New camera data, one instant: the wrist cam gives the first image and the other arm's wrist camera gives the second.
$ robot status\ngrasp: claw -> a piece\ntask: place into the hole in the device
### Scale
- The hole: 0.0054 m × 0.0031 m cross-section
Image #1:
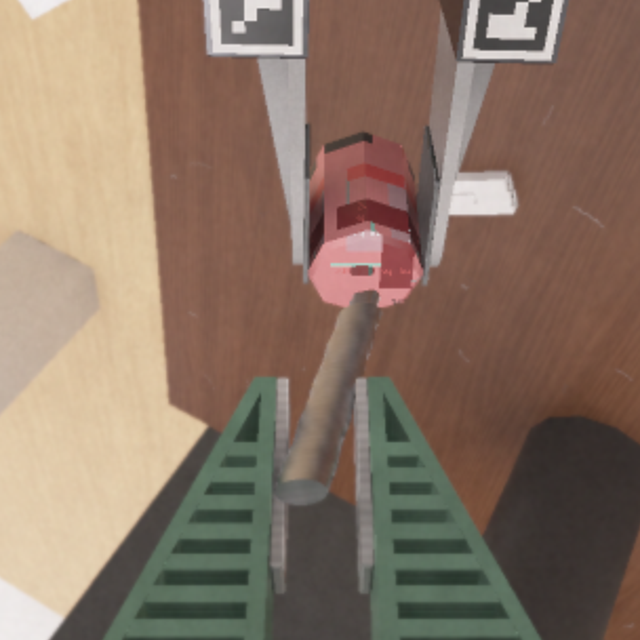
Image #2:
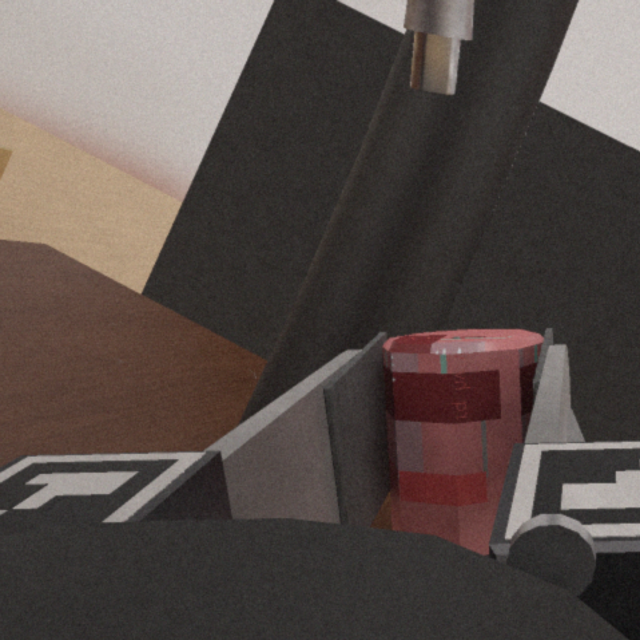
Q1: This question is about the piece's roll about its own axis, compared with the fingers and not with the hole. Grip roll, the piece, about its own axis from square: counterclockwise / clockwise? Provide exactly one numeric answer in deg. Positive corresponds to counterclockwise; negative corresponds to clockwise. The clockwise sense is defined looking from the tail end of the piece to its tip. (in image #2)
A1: 19
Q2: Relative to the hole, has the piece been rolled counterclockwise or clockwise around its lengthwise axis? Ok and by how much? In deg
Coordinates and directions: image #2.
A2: Counterclockwise, 21°
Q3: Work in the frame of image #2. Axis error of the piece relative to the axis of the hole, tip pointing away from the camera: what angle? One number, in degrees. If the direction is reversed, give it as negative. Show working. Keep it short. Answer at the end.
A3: If it were straight, the piece would be seen about 102° from end-on
It's seen about 83° from end-on
Its tail end leans 102 - 83 = 19° towards the camera, so its tip points away from the camera
=> 19
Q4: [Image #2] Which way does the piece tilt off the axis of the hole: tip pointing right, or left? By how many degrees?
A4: Left, 9°
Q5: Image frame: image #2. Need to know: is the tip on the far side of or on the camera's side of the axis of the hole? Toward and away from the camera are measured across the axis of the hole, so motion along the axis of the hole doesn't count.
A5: Camera's side
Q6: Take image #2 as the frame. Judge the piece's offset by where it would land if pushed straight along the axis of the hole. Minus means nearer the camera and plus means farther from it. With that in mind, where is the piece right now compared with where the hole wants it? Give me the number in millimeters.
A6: -24.3 mm
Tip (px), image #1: [366, 297]
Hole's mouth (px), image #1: [362, 270]
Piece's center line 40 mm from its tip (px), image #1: [314, 452]
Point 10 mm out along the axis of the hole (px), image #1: [363, 307]
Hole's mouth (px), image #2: [468, 337]
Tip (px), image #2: [432, 90]
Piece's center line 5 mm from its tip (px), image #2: [437, 42]
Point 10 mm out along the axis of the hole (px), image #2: [465, 268]
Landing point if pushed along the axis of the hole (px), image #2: [445, 359]
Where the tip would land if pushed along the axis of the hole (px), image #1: [360, 178]
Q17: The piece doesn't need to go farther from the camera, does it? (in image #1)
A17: Yes, it does.
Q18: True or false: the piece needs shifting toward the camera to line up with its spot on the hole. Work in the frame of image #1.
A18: False
